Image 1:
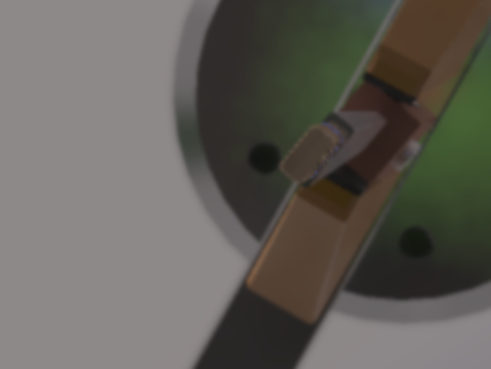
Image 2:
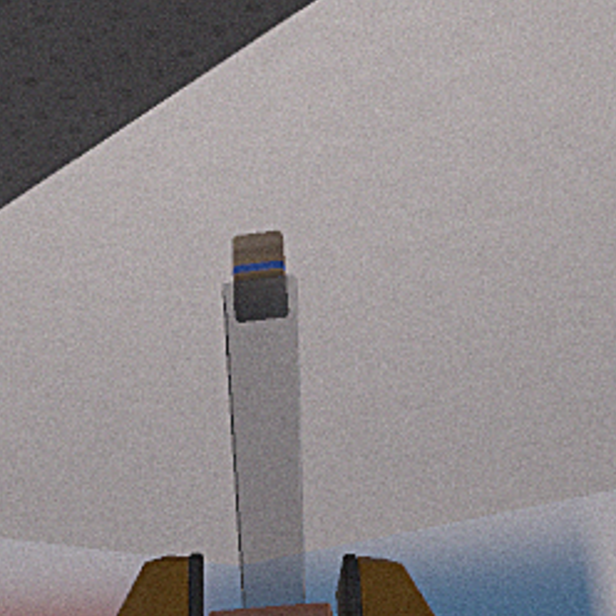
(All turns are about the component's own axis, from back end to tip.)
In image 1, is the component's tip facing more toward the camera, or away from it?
toward
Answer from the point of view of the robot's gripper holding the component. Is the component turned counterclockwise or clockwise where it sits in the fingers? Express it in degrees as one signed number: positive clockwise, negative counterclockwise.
-10
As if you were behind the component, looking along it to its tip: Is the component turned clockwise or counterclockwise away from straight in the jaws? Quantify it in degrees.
counterclockwise, 10°
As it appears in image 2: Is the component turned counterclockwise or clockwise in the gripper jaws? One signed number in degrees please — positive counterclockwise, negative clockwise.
10
